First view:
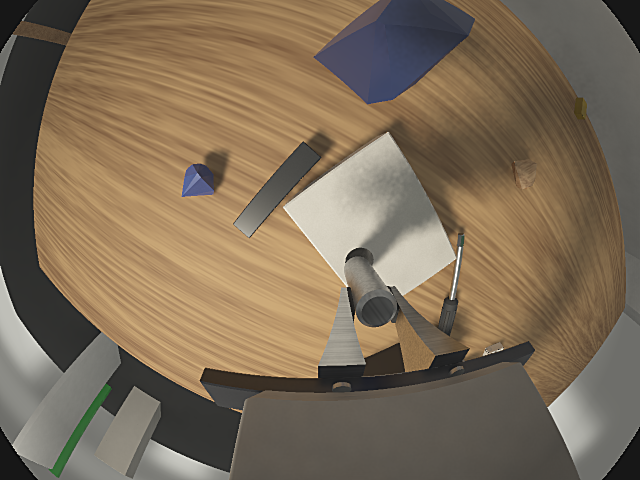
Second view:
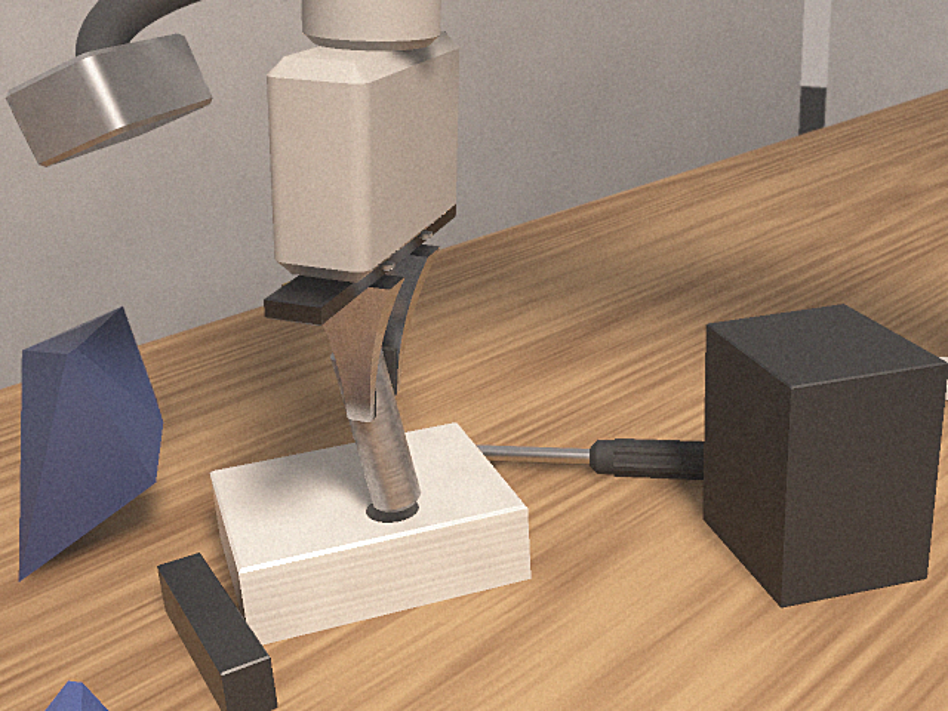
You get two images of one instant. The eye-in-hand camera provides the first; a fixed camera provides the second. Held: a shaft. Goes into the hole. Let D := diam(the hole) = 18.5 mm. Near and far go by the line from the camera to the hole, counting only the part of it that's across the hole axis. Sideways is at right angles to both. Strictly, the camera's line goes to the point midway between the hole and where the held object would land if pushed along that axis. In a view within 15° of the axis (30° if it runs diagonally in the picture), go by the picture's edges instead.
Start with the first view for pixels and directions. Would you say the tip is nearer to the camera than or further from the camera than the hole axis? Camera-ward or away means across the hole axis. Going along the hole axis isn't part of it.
Further

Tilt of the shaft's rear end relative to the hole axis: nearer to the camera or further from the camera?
Nearer

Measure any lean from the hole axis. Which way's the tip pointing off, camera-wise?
Away from the camera.

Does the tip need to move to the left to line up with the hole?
No

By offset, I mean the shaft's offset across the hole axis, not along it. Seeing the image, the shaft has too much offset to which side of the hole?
The left
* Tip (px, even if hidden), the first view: (356, 268)
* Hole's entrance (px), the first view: (359, 261)
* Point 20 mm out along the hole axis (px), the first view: (365, 276)
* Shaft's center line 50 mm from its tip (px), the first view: (373, 302)
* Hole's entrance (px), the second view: (392, 509)
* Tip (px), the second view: (398, 503)
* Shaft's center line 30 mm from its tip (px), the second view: (376, 424)
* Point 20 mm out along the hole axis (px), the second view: (387, 457)
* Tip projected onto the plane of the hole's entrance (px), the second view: (399, 513)
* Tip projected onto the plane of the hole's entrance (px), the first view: (356, 266)

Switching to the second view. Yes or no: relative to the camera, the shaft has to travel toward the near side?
No

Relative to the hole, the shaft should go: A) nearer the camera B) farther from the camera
B
